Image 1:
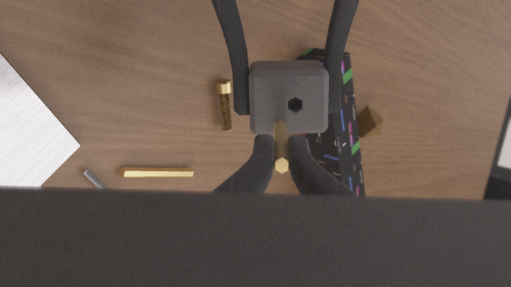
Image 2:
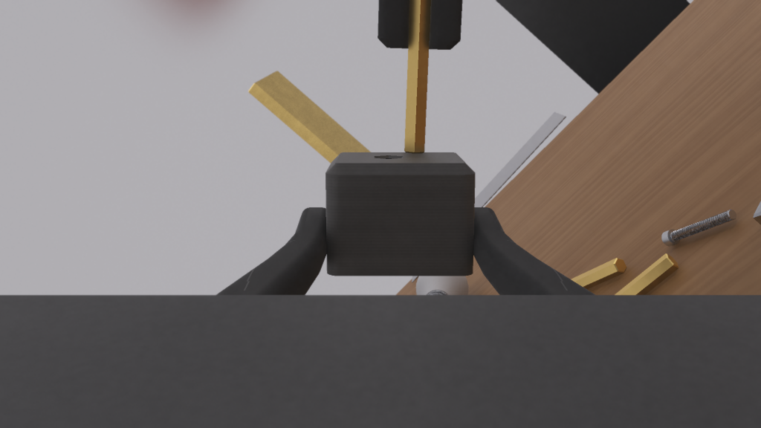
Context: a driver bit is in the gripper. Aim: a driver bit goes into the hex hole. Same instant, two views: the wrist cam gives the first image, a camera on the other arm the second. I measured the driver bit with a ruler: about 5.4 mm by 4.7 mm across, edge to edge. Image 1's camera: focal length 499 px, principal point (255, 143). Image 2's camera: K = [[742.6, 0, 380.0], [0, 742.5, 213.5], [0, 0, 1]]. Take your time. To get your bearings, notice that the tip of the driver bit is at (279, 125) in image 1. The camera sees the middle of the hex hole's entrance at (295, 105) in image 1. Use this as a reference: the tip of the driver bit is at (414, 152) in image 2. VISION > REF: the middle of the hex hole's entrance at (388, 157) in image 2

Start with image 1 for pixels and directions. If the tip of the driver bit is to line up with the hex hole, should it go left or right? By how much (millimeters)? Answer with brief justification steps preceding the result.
Tip at (279, 125), hex hole at (295, 105)
Gap along the axis ≈ 0.2 mm
Pushed straight in, it lands at (279, 125)
Its miss has a component of 19.3 px left
Scale that way ≈ 2.54 px/mm
Offset = 19.3 / 2.54 = 7.6 mm
=> 7.6 mm right
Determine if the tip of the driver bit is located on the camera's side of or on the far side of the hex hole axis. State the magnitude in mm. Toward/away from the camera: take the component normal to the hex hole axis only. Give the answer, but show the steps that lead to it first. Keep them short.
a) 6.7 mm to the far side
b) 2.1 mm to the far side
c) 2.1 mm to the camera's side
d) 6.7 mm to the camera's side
Image 1: tip at (279, 125), hex hole at (295, 105)
Image 2: tip at (414, 152), hex hole at (388, 157)
Let g be the gap along the axis, d the offset away from image 1's camera, and s the offset to the right in image 1
s ≈ -7.6 mm
In image 1 it looks 6.0 mm out along the axis: 0.26 g + 0.96 d + 0.07 s = 6.0
In image 2 it looks 1.1 mm out along the axis: 0.99 g + 0.11 d - 0.02 s = 1.1
Solving: g = 0.2 mm, d = 6.7 mm
=> a
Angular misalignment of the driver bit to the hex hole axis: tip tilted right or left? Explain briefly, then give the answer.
Tip at (279, 125)
30 mm back along its center line: (281, 149)
If it were straight, that would be at (283, 150)
The difference has a component of 2.4 px left
At about 2.94 px/mm, that's 2.4 / 2.94 = 0.8 mm
Its tail end leans asin(0.8 / 30) = 2° that way, so its tip points right
=> Right
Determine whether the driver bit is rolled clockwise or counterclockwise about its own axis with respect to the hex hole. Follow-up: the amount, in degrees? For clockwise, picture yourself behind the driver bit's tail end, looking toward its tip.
2° clockwise
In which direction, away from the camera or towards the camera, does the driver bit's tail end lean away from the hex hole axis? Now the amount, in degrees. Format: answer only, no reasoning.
1° towards
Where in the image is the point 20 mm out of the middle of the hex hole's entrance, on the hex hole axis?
(299, 119)
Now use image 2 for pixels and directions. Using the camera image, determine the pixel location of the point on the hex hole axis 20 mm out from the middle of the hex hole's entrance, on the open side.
(388, 65)
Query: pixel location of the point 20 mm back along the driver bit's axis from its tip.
(417, 65)
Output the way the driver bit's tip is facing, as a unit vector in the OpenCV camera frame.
[-0.03, 0.98, 0.20]
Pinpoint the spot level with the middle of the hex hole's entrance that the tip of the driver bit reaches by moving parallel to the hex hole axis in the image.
(414, 153)
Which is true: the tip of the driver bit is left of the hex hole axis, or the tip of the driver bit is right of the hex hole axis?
Right
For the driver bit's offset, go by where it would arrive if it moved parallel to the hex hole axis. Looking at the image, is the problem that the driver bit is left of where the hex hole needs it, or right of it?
It's right of it.
